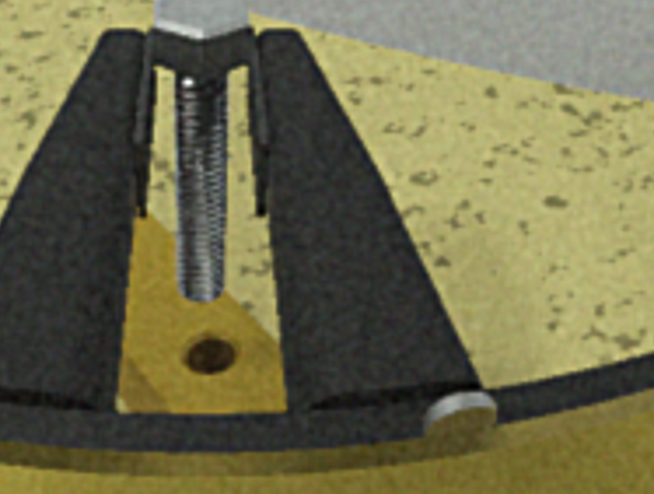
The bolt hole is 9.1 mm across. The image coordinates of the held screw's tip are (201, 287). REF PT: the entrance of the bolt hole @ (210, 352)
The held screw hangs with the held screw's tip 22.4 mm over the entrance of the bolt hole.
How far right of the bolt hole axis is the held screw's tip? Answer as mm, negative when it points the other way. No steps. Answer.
0.8
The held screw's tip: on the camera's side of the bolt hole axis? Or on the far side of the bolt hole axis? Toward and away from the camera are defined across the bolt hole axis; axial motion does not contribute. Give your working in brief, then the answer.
Bottom at (201, 287), bolt hole at (210, 352)
Gap along the axis ≈ 22.4 mm
Pushed straight in, it lands at (217, 363)
Its miss has a component of 12.2 px towards the camera
Scale that way ≈ 4.01 px/mm
Offset = 12.2 / 4.01 = 3.0 mm
So: camera's side
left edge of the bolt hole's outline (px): (186, 356)
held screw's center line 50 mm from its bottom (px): (201, 36)
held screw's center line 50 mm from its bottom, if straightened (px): (153, 38)
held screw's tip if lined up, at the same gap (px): (193, 276)
